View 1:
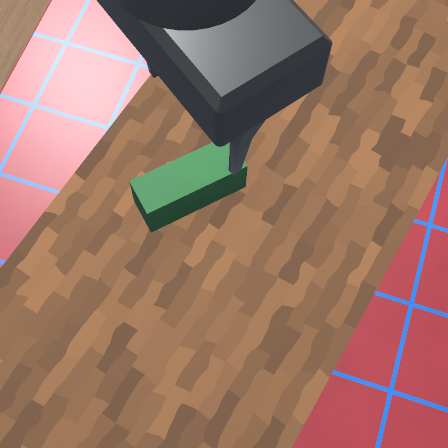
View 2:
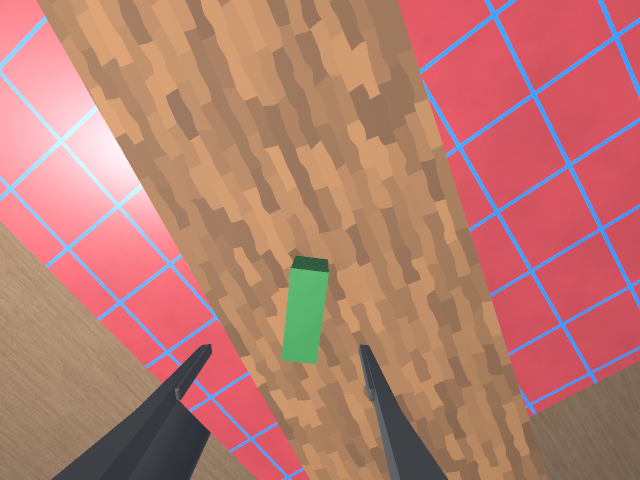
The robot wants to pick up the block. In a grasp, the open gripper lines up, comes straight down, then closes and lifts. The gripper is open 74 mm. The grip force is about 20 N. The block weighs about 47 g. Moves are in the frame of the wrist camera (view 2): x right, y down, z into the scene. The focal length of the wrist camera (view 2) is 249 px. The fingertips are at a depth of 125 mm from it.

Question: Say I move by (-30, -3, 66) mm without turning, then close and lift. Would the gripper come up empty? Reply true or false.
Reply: true

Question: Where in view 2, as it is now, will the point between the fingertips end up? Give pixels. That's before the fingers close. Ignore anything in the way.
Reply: (257, 307)

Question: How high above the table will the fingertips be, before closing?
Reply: 11 mm
